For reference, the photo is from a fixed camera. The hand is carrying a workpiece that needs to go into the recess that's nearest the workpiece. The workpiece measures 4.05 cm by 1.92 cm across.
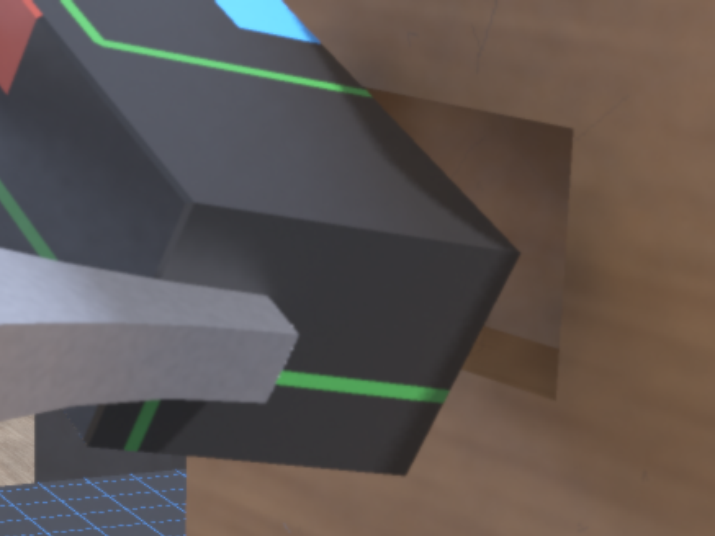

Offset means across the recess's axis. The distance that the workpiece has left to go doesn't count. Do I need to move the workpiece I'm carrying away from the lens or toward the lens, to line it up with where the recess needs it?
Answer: I need to move it away from the lens.
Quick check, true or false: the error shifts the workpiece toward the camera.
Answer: True
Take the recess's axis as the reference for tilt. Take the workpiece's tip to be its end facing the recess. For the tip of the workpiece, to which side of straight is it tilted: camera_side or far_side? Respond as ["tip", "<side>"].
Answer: ["tip", "far_side"]
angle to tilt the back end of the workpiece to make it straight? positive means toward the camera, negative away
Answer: -2°
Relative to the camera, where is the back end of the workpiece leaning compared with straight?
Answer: Toward the camera
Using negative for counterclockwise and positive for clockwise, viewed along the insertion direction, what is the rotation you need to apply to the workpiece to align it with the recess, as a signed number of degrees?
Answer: -22°
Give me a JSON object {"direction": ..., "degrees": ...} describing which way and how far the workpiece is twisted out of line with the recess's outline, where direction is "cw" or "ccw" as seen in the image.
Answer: {"direction": "cw", "degrees": 22}
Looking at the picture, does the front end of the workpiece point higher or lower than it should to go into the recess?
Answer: lower
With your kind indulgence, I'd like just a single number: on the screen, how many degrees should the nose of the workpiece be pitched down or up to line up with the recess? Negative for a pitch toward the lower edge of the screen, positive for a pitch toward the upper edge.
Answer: +11°
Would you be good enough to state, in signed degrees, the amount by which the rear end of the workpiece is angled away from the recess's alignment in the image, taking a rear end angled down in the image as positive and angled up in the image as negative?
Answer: -11°
